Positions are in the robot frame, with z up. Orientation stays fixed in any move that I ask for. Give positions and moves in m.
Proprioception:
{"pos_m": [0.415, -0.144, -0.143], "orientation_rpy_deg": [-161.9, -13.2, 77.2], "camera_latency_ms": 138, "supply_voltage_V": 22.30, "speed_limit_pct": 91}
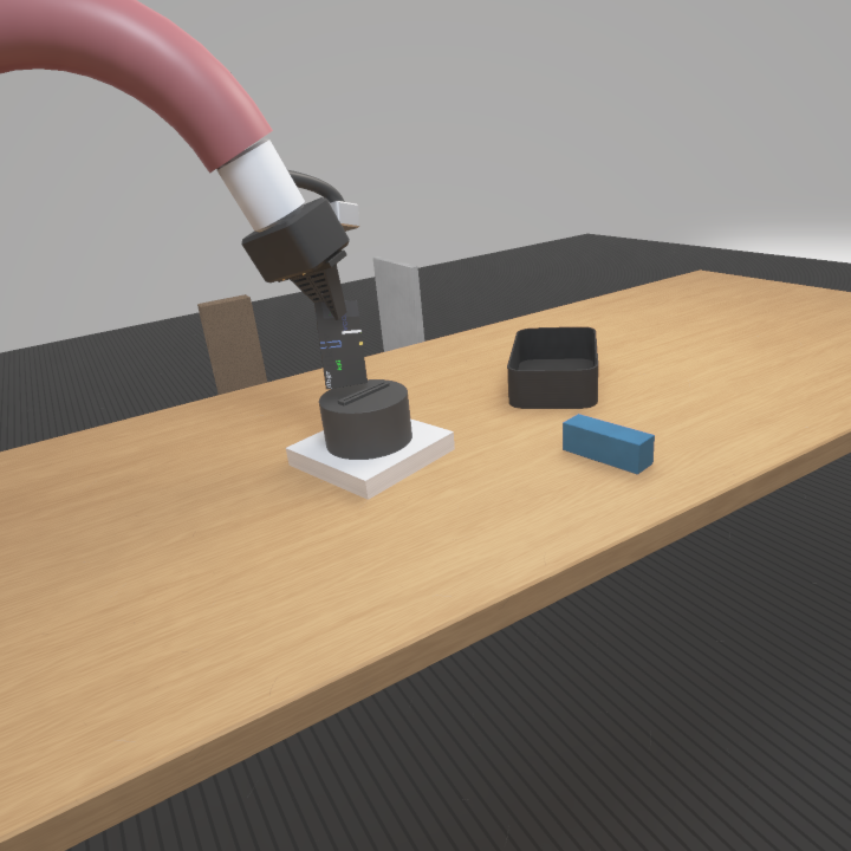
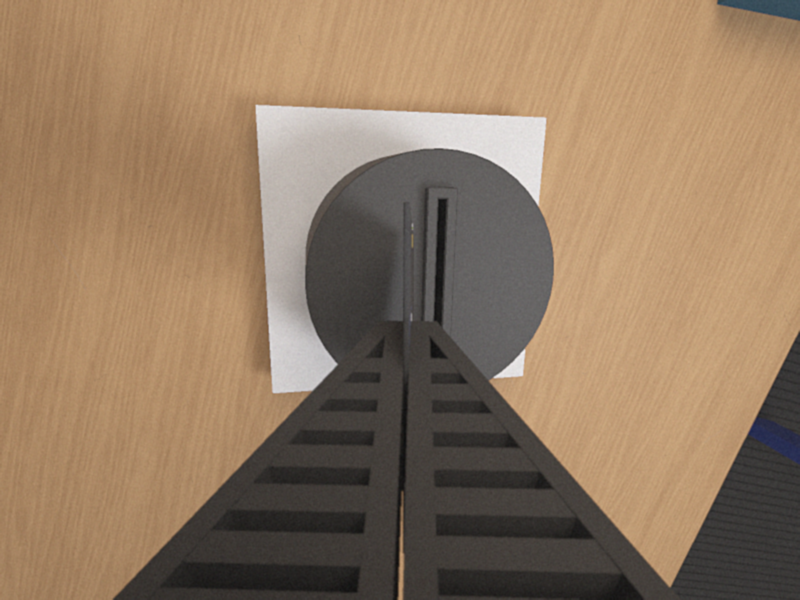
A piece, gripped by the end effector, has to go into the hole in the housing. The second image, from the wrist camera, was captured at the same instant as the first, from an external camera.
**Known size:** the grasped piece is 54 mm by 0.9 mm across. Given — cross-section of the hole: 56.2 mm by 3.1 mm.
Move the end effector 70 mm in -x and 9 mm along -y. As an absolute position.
[0.345, -0.153, -0.143]

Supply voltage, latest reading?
22.30 V
